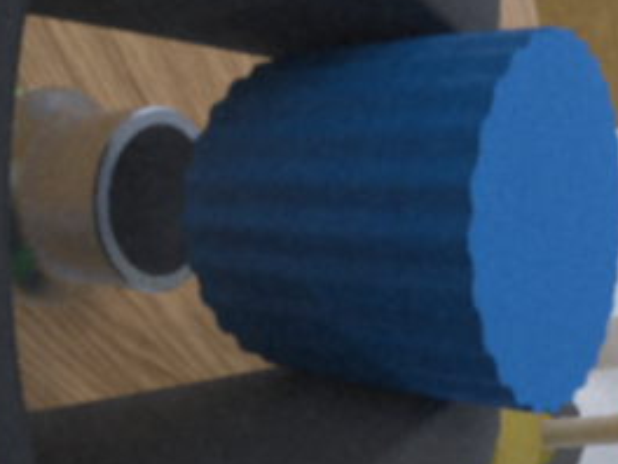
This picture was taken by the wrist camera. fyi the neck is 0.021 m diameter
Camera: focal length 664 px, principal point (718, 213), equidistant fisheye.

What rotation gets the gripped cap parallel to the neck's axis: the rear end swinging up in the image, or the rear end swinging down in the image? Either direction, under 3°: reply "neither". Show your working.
Leading end at (302, 210)
20 mm back along its center line: (484, 217)
If it were straight, that would be at (499, 218)
The difference has a component of 0.2 px down in the image
At about 12.69 px/mm, that's 0.2 / 12.69 = 0.0 mm
Its rear end leans asin(0.0 / 20) = 0° that way
Answer: neither
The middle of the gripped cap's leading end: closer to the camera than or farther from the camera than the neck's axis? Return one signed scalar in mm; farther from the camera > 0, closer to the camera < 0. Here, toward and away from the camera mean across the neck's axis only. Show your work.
Leading end at (302, 210), neck at (162, 200)
Gap along the axis ≈ 24.5 mm
Pushed straight on, it lands at (140, 204)
Its miss has a component of 21.4 px closer to the camera
Scale that way ≈ 6.15 px/mm
Offset = 21.4 / 6.15 = 3.5 mm
Answer: -3.5
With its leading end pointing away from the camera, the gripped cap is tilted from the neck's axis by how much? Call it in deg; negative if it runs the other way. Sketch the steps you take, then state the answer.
If it were straight, the gripped cap would be seen about 53° from end-on
It's seen about 45° from end-on
Its rear end leans 53 - 45 = 8° closer to the camera, so its leading end points farther from the camera
Answer: 8
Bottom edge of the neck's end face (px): (162, 289)
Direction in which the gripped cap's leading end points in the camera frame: [-0.99, -0.03, 0.16]
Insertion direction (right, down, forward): [-1.00, -0.03, 0.02]
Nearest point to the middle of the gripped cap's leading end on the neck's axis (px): (323, 205)
